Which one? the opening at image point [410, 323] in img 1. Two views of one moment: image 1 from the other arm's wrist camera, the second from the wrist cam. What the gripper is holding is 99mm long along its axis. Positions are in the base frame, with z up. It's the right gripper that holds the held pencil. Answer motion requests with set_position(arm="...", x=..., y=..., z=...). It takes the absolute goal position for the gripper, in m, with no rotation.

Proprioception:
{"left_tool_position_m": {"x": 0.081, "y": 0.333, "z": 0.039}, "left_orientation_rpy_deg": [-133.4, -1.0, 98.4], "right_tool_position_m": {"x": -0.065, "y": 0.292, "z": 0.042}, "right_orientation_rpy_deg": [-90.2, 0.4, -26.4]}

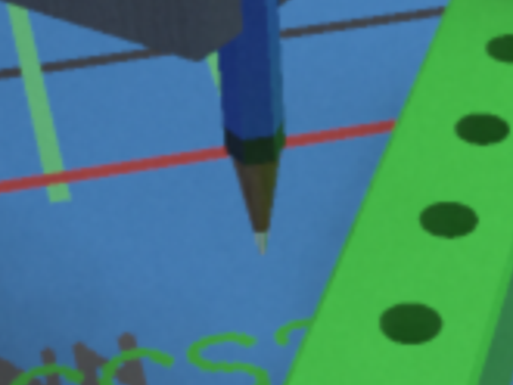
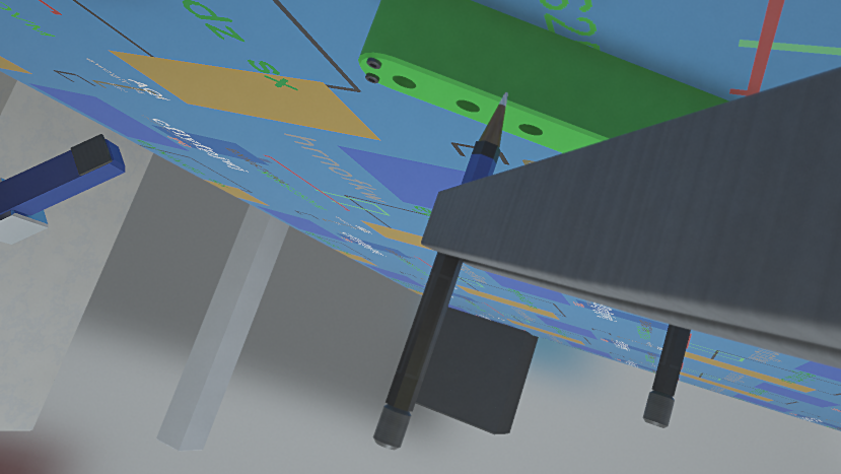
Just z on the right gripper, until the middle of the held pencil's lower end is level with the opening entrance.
set_position(arm="right", x=-0.065, y=0.292, z=0.041)
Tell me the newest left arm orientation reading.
[-133.4, -1.0, 98.4]
